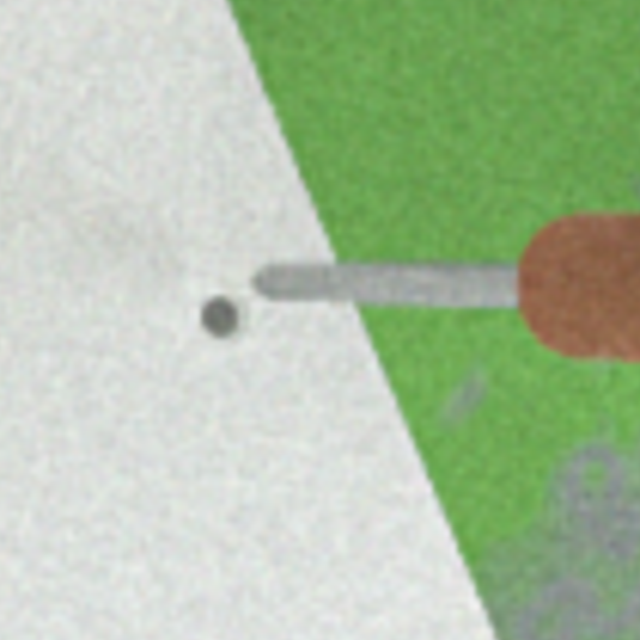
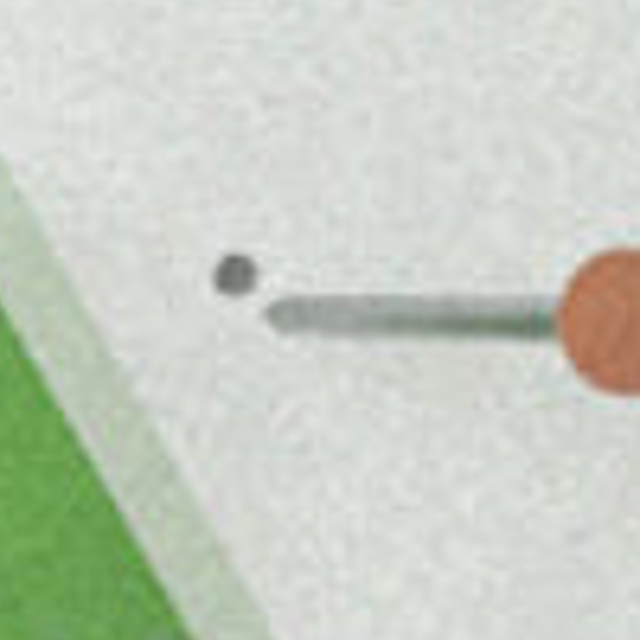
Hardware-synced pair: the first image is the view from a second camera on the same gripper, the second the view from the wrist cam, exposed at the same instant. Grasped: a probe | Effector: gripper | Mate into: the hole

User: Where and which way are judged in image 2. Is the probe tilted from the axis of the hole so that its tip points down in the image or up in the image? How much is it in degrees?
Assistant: 6 degrees down

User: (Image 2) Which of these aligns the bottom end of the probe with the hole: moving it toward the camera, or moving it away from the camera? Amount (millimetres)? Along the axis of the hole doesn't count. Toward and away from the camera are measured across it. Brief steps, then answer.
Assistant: Image 2: tip at (261, 315), hole at (239, 277)
Image 1: tip at (249, 280), hole at (224, 316)
Let g be the gap along the axis, d the offset away from image 2's camera, and s the offset downward in image 2
s ≈ 1.9 mm
In image 2 it looks 1.8 mm out along the axis: 0.32 g + 0.95 d - 0.02 s = 1.8
In image 1 it looks 1.8 mm out along the axis: 0.5 g - 0.78 d + 0.37 s = 1.8
Solving: g = 3.4 mm, d = 0.8 mm
=> 0.8 mm toward

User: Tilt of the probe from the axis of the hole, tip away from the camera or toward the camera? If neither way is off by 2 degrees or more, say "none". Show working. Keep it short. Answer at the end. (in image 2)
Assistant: Tip at (261, 315)
30 mm back along its center line: (518, 319)
If it were straight, that would be at (454, 369)
The difference has a component of 50.0 px away from the camera
At about 18.94 px/mm, that's 50.0 / 18.94 = 2.6 mm
Its back end leans asin(2.6 / 30) = 5° that way, so its tip points toward the camera
=> Toward
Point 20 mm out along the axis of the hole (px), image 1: (401, 298)
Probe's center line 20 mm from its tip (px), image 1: (395, 283)
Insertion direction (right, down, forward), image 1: [-0.39, 0.07, 0.92]
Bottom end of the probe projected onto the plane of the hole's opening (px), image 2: (243, 310)
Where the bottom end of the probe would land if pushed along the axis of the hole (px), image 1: (222, 284)

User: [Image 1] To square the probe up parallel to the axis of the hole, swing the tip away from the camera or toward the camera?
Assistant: Toward

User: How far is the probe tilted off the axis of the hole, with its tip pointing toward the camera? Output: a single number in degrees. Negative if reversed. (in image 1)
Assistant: -7

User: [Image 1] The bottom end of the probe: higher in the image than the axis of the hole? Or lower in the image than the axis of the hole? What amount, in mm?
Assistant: 2.1 mm higher

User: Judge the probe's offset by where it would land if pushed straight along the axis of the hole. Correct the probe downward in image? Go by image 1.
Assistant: Yes
